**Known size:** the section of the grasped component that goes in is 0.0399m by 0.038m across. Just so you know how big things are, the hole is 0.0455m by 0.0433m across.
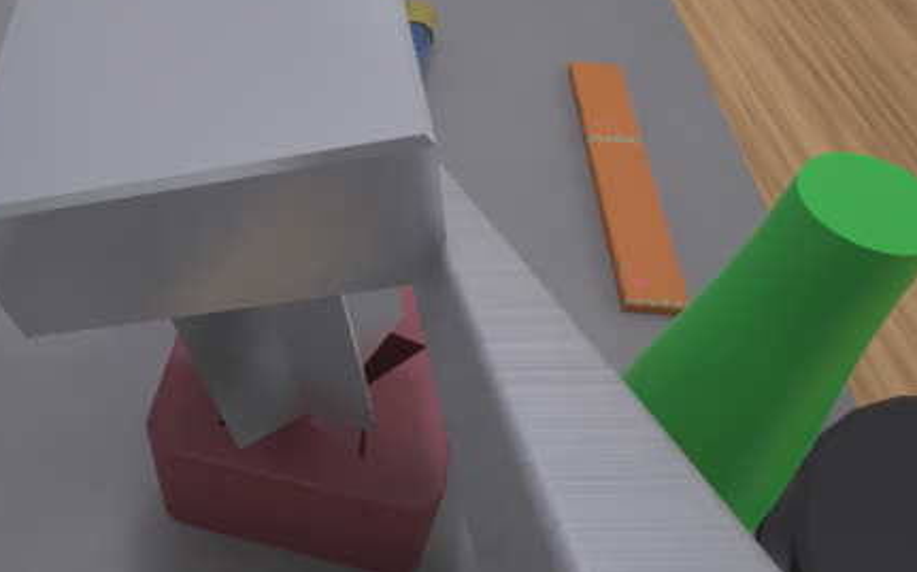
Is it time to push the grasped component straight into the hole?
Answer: No. Swing the grasped component's back end 12.0° to the right, pivoting on its lower end. Twist it 14.5° clockwise, as seen from its back end. Move the grasped component 0.14 cm to the right and 0.63 cm further from the camera. Then guide it straight in.
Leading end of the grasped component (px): [303, 357]
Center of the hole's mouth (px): [310, 354]
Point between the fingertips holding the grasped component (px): [211, 142]
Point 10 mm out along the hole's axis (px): [311, 326]
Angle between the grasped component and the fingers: 74.9°
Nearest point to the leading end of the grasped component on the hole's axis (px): [311, 329]
